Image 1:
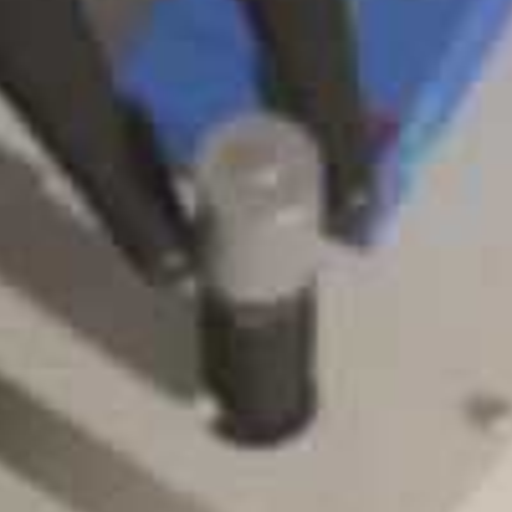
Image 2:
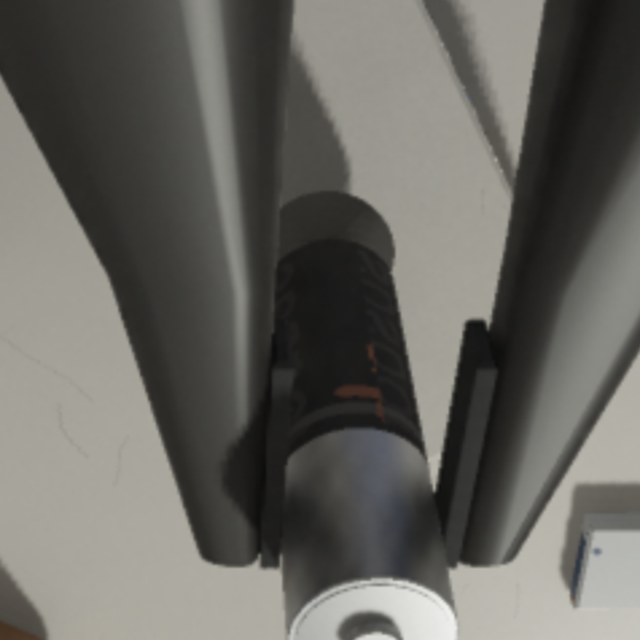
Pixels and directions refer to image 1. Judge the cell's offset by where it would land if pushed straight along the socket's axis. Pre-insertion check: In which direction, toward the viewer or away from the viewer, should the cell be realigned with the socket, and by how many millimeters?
Away from the viewer, 1 mm
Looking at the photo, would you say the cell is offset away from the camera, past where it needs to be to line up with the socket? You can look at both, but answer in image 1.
No
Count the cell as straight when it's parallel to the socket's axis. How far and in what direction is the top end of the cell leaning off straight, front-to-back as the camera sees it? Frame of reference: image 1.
7° toward the camera
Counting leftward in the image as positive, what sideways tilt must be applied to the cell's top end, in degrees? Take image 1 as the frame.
2°
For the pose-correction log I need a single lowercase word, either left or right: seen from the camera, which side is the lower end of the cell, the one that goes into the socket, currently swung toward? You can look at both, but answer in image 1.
left
